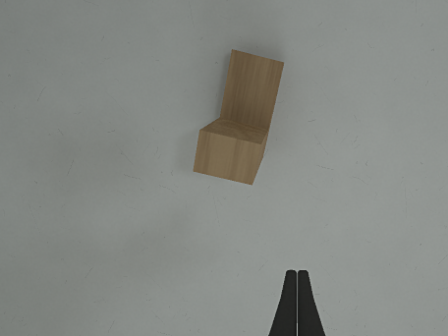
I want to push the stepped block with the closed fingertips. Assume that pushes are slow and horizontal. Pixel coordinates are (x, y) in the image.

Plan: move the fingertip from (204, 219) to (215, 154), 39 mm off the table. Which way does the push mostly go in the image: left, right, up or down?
up

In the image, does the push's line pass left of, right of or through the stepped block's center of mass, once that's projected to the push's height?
Left of it

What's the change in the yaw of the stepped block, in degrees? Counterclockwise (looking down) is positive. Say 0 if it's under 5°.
-6
